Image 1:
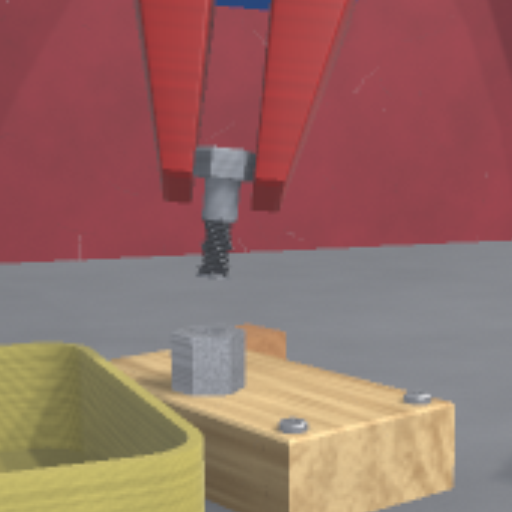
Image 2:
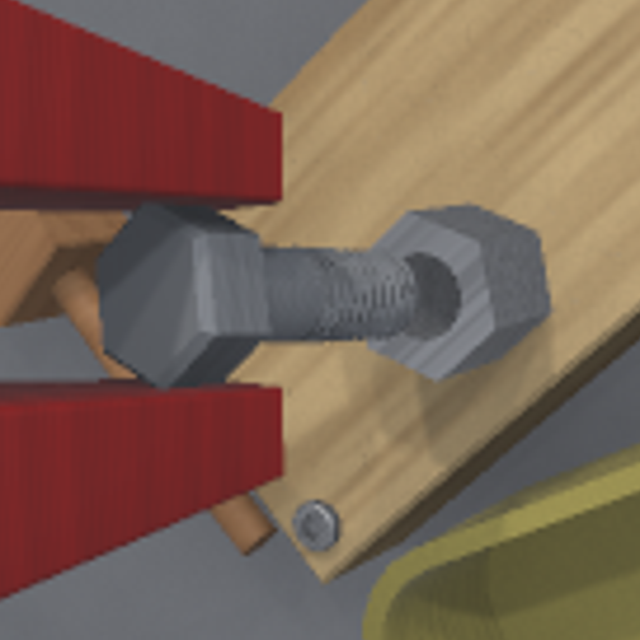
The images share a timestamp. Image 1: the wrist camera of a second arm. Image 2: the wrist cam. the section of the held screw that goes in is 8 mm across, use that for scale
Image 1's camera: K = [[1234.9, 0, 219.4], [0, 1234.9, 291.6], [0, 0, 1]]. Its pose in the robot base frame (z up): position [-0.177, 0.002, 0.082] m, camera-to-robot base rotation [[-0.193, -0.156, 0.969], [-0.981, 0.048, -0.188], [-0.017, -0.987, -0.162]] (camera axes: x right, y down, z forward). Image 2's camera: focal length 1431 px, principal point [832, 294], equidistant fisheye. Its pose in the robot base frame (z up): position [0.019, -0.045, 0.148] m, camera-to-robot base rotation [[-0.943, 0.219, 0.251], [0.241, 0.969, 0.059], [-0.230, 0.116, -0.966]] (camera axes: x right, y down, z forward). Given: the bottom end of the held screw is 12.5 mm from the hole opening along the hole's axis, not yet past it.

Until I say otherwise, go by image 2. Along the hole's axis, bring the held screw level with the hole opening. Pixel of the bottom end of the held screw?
[451, 279]
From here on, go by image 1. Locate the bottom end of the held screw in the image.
[213, 277]
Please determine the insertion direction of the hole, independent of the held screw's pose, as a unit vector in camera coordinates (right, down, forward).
[0.02, 0.99, 0.16]
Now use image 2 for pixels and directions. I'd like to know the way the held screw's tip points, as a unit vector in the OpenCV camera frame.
[0.35, 0.00, 0.94]
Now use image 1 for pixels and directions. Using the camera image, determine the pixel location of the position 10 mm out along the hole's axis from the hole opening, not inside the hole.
[206, 286]
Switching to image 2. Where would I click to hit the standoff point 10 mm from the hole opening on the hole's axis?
[368, 309]
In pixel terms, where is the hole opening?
[422, 296]
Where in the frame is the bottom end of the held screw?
[383, 294]
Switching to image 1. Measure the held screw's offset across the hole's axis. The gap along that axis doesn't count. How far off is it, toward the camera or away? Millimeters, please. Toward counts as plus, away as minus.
+3.4 mm
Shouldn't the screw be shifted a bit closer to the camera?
No
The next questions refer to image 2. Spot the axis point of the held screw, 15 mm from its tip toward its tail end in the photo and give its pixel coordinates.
[267, 295]
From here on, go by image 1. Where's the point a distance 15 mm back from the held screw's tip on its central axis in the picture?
[220, 209]
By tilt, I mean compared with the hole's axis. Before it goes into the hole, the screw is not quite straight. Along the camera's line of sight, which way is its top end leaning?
Away from the camera
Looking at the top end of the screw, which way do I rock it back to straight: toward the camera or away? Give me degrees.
Toward the camera, 7.1°
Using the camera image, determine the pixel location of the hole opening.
[207, 330]
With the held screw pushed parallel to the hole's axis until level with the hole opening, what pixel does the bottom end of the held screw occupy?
[214, 333]
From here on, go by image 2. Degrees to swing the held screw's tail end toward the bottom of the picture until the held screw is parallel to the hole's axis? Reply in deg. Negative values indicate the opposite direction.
7.7
